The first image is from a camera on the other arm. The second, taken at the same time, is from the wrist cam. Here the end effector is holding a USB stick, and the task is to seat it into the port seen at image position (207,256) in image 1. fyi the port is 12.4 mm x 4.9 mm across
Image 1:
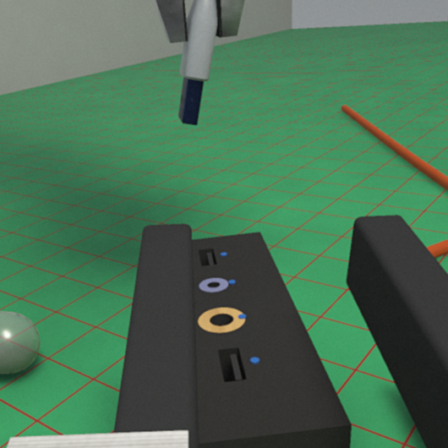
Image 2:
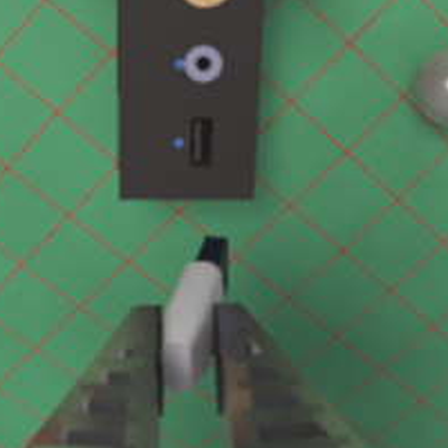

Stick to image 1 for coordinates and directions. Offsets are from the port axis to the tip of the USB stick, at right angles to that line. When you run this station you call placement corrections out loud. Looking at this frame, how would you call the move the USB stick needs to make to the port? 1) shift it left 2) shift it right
2
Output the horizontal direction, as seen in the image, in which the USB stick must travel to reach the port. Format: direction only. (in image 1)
right
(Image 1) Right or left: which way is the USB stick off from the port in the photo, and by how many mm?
Left, 2.3 mm
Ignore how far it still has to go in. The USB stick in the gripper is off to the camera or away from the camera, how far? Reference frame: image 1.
Away from the camera, 8.1 mm.
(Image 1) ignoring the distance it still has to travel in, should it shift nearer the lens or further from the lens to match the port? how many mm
nearer the lens, 8.1 mm
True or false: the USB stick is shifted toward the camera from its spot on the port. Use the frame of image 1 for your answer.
False
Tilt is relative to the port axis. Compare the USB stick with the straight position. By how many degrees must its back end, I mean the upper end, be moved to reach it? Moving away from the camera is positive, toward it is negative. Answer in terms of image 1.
-3°
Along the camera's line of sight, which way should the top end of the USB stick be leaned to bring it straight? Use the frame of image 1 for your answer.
Toward the camera
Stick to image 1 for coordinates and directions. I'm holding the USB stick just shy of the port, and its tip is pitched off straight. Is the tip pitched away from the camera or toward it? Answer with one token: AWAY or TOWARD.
TOWARD
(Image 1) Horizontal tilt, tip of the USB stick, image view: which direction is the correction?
Right
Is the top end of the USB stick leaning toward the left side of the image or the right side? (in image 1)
Right side
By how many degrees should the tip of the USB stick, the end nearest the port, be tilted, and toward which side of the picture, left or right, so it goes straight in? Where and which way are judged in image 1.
14° to the right
